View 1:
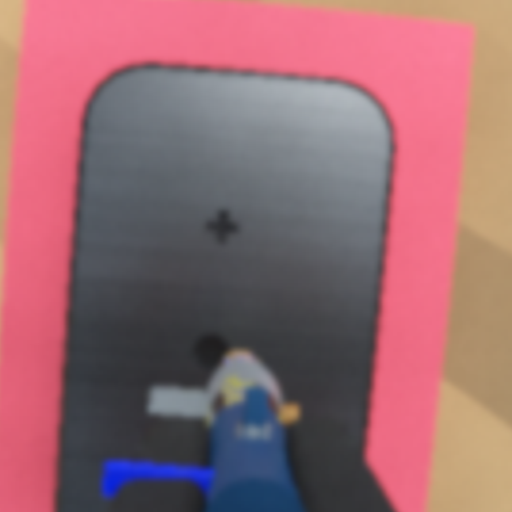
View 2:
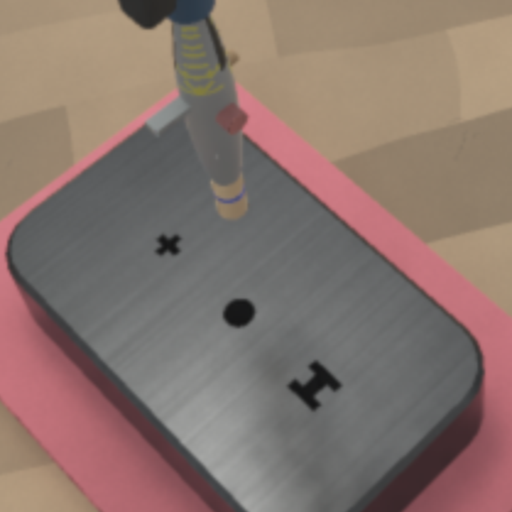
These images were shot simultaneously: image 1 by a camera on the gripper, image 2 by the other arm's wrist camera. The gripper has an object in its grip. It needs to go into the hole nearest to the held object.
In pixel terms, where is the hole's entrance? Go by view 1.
[211, 352]

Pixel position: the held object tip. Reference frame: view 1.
[240, 369]

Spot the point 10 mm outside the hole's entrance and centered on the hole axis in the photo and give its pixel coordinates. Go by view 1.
[210, 359]

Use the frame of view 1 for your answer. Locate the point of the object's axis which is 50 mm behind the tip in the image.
[246, 442]

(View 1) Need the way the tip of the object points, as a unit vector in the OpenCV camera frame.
[-0.02, -0.19, 0.98]

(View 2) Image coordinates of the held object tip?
[232, 206]

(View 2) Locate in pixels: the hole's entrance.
[239, 312]

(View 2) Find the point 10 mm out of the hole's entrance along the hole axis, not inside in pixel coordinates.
[231, 282]

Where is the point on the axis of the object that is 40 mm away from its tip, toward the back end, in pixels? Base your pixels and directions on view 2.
[197, 43]

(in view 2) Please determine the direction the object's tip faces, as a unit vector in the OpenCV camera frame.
[0.01, 0.63, 0.78]

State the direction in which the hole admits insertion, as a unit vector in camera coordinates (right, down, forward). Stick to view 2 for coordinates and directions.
[0.02, 0.63, 0.78]

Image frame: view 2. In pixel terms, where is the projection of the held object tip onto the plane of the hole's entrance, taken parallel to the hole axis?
[253, 292]

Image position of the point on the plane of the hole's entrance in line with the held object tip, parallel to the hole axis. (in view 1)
[239, 347]

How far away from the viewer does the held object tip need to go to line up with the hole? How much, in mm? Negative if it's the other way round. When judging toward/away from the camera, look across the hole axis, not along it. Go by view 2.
-3

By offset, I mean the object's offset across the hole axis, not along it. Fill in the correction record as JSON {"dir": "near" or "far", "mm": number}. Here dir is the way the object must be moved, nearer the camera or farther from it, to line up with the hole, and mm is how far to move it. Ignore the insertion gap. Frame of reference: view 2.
{"dir": "near", "mm": 3}
